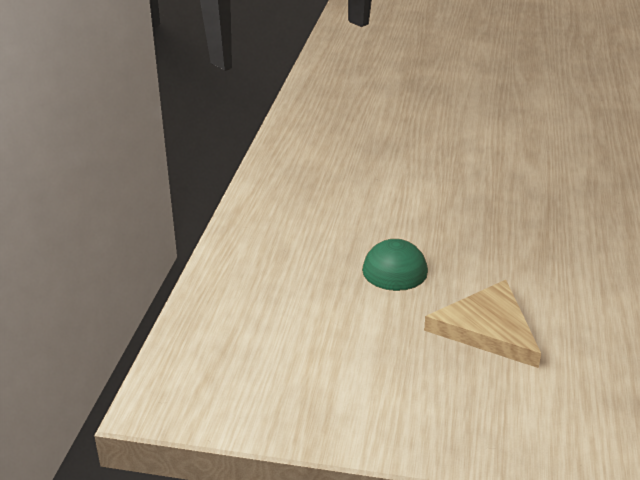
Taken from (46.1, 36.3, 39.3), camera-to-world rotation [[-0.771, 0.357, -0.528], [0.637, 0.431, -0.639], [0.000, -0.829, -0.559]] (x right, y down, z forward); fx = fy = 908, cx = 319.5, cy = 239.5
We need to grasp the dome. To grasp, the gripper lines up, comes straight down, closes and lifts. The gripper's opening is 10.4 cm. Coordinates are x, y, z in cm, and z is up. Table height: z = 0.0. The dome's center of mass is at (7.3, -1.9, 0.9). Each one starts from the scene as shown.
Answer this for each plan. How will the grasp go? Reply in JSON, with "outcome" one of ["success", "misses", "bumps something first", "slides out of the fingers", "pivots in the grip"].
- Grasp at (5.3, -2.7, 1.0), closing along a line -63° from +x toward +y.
{"outcome": "slides out of the fingers"}
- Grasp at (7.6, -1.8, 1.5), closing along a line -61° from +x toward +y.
{"outcome": "slides out of the fingers"}
